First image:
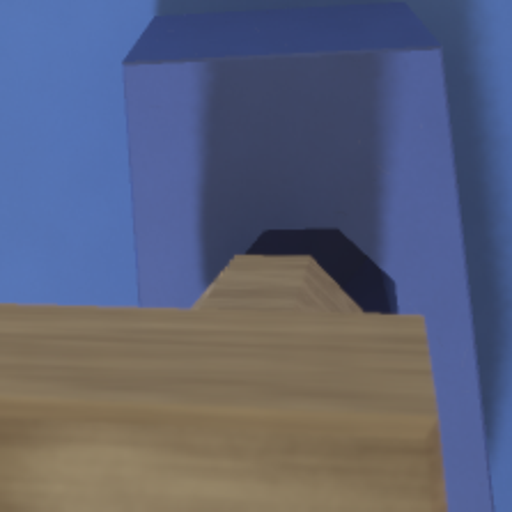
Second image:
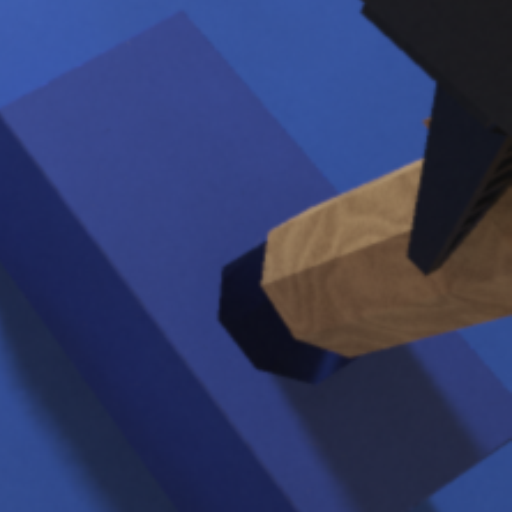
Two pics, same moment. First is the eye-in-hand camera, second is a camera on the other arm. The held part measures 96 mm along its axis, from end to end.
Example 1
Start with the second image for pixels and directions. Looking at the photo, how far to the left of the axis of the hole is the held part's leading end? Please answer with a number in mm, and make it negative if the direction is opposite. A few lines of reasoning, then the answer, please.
Tip at (329, 281), hole at (290, 311)
Gap along the axis ≈ 10.6 mm
Pushed straight in, it lands at (307, 298)
Its miss has a component of 20.0 px right
Scale that way ≈ 5.0 px/mm
Offset = 20.0 / 5.0 = 4.0 mm
Final answer: -4.0
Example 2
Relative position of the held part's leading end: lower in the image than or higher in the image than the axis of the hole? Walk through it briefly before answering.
Tip at (329, 281), hole at (290, 311)
Gap along the axis ≈ 10.6 mm
Pushed straight in, it lands at (307, 298)
Its miss has a component of 13.0 px toward the top of the picture
Scale that way ≈ 4.98 px/mm
Offset = 13.0 / 4.98 = 2.6 mm
Final answer: higher
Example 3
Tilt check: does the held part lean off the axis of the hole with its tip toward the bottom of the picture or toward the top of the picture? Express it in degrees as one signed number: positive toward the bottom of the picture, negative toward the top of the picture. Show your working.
Tip at (329, 281)
30 mm back along its center line: (433, 245)
If it were straight, that would be at (403, 225)
The difference has a component of 18.9 px toward the bottom of the picture
At about 5.65 px/mm, that's 18.9 / 5.65 = 3.3 mm
Its back end leans asin(3.3 / 30) = 6° that way, so its tip points toward the top of the picture
Final answer: -6
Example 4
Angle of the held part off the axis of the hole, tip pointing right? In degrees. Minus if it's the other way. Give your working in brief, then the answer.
Tip at (329, 281)
30 mm back along its center line: (433, 245)
If it were straight, that would be at (403, 225)
The difference has a component of 26.6 px right
At about 5.75 px/mm, that's 26.6 / 5.75 = 4.6 mm
Its back end leans asin(4.6 / 30) = 9° that way, so its tip points left
Final answer: -9
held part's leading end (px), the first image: (278, 358)
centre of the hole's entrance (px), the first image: (309, 323)
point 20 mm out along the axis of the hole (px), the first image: (313, 388)
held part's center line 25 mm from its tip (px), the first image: (260, 415)
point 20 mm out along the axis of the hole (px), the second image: (333, 278)
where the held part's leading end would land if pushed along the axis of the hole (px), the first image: (278, 326)
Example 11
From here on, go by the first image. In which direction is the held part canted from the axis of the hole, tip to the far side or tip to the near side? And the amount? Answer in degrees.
10 deg to the far side
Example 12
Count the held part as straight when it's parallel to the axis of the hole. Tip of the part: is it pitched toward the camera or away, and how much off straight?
Away, 10°
